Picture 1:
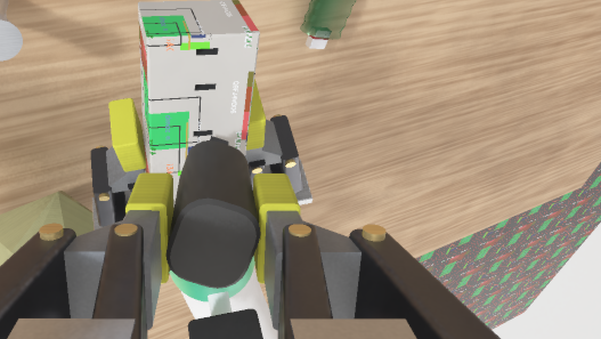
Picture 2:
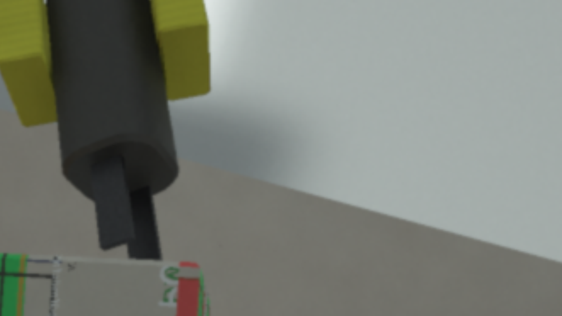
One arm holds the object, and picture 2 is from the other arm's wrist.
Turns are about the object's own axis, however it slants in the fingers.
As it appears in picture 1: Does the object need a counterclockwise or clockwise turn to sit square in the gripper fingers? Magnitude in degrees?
counterclockwise, 19°
